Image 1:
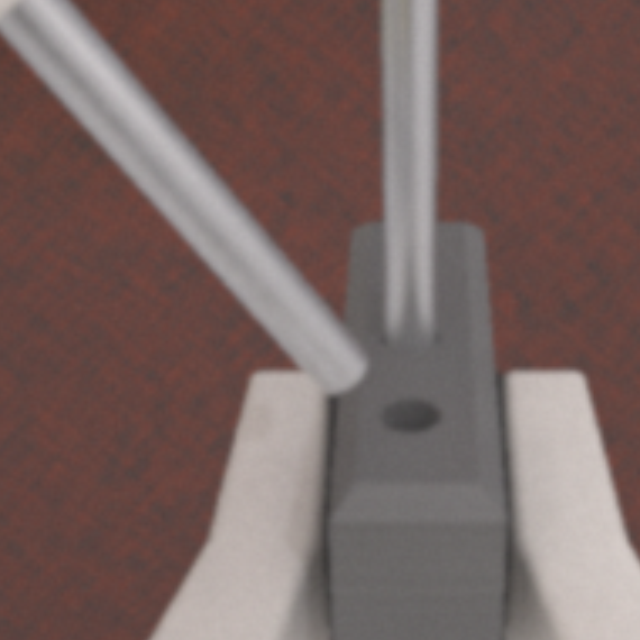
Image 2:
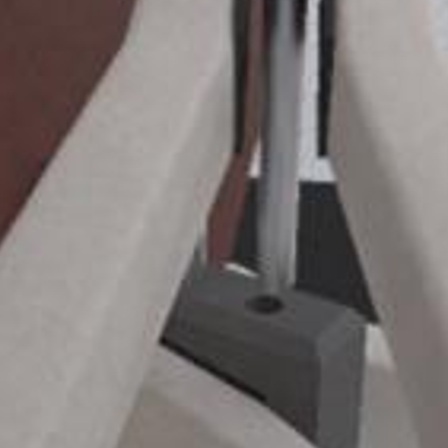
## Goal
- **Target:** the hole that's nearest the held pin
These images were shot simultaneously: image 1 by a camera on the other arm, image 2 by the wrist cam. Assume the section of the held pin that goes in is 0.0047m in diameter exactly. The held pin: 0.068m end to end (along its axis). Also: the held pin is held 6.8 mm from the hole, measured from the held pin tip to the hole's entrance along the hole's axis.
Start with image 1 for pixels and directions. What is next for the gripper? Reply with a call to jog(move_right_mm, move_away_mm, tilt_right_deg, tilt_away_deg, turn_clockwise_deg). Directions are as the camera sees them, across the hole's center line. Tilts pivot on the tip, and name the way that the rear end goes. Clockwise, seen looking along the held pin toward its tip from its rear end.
jog(5.3, 3.8, 29, 13, 0)
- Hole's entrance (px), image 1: (409, 414)
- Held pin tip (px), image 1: (345, 372)
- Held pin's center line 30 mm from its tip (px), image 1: (119, 113)
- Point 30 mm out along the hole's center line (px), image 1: (408, 84)
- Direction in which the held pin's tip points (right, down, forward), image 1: [0.48, 0.63, 0.61]
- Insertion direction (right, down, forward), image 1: [0.00, 0.87, 0.49]
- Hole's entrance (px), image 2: (264, 303)
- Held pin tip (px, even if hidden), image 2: (275, 279)
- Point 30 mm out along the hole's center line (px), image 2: (278, 85)
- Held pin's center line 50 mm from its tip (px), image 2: (284, 19)
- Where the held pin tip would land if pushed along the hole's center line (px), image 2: (272, 329)
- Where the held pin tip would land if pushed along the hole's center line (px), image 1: (347, 441)
